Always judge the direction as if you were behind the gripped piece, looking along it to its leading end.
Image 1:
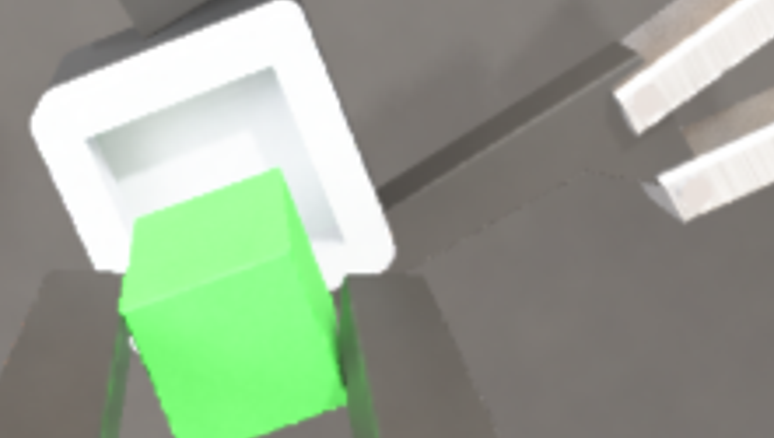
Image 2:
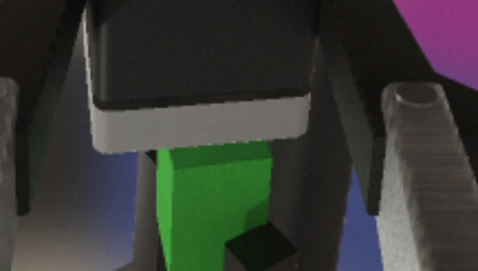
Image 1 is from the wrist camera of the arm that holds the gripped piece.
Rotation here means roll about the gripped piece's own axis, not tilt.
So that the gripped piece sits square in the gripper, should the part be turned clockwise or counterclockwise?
Clockwise
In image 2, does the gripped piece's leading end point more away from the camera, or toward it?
Toward
